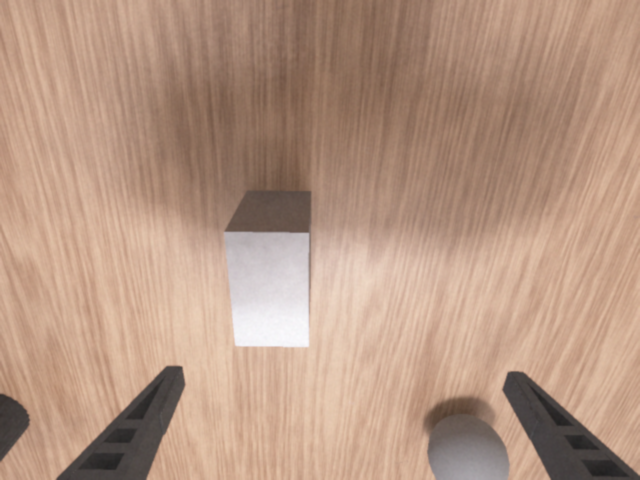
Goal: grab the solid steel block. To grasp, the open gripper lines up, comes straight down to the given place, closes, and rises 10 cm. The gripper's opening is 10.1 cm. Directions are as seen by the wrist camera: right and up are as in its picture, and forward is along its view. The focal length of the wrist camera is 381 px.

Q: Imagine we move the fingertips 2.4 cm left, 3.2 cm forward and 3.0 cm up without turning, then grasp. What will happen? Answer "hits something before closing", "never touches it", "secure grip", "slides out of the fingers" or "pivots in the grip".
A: secure grip

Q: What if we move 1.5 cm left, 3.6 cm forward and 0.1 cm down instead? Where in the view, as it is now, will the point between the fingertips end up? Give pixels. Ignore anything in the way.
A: (303, 349)

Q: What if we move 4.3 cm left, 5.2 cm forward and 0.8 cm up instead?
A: (243, 318)

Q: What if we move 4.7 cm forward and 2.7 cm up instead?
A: (338, 276)
